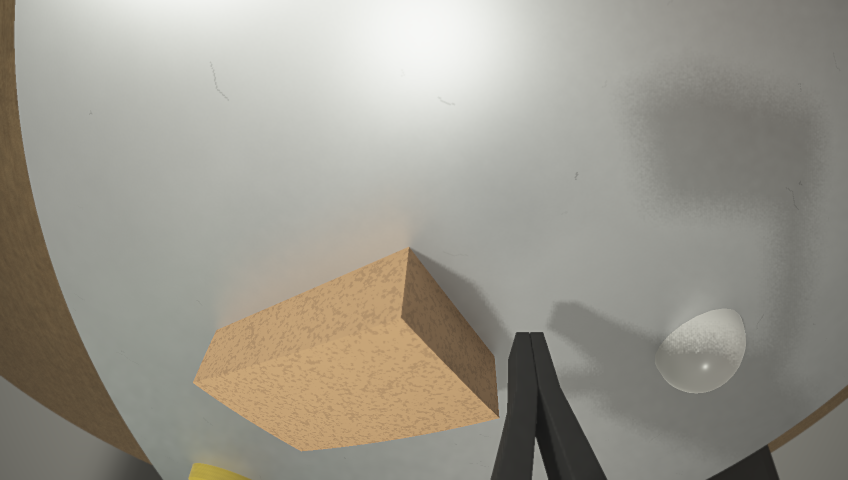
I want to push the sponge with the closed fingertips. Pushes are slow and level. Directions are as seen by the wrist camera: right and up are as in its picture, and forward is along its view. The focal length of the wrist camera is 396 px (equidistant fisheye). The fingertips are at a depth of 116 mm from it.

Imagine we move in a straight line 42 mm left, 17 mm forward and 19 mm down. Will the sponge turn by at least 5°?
No.

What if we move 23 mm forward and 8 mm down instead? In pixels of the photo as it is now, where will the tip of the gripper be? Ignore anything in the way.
(508, 350)

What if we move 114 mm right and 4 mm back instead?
(781, 320)
